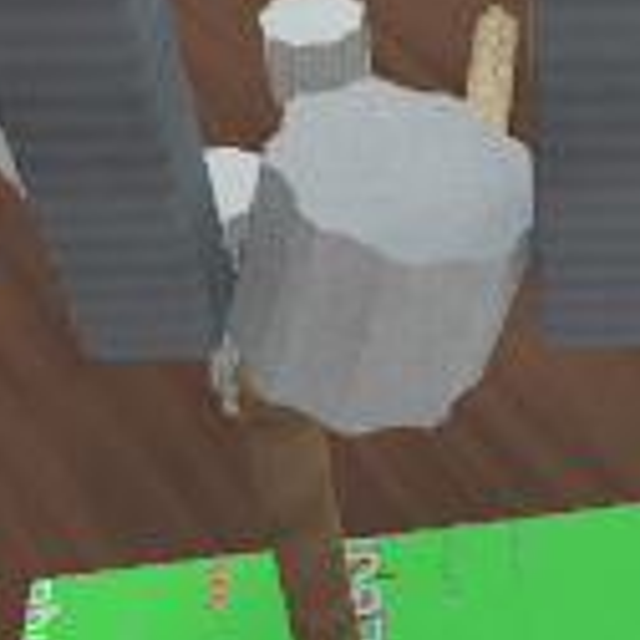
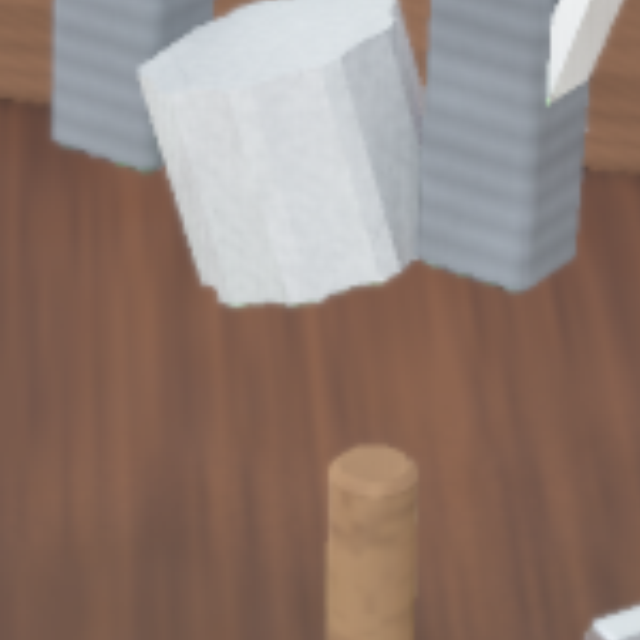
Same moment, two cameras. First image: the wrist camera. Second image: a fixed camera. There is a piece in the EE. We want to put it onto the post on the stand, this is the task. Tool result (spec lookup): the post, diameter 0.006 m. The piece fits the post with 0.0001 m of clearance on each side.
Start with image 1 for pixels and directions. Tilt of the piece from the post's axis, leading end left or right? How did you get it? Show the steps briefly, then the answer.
Leading end at (356, 337)
10 mm back along its center line: (390, 231)
If it were straight, that would be at (340, 228)
The difference has a component of 49.5 px right
At about 15.9 px/mm, that's 49.5 / 15.9 = 3.1 mm
Its rear end leans asin(3.1 / 10) = 18° that way, so its leading end points left
Answer: left
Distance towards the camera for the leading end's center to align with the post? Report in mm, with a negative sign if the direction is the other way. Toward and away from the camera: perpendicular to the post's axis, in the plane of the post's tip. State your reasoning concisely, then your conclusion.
Image 1: leading end at (356, 337), post at (271, 365)
Image 2: leading end at (331, 252), post at (373, 463)
Let g be the gap along the axis, d the offset away from image 1's camera, and s the offset to the right in image 1
s ≈ 6.2 mm
In image 1 it looks 0.6 mm out along the axis: 0.7 g + 0.72 d - 0.03 s = 0.6
In image 2 it looks 14.0 mm out along the axis: 0.85 g - 0.51 d + 0.17 s = 14.0
Solving: g = 10.0 mm, d = -8.7 mm
Answer: -8.7
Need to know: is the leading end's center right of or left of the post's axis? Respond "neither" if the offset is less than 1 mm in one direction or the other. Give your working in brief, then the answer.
Leading end at (356, 337), post at (271, 365)
Gap along the axis ≈ 10.1 mm
Pushed straight on, it lands at (370, 434)
Its miss has a component of 85.7 px right
Scale that way ≈ 13.86 px/mm
Offset = 85.7 / 13.86 = 6.2 mm
Answer: right
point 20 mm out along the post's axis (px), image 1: (229, 162)
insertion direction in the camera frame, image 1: [-0.03, 0.77, 0.64]
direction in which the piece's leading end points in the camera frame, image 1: [-0.34, 0.75, 0.57]
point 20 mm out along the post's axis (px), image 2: (379, 198)
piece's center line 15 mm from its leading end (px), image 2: (270, 45)
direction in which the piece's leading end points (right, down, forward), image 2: [0.23, 0.88, 0.41]
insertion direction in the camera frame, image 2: [-0.06, 0.84, 0.54]
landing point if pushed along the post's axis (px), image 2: (329, 381)
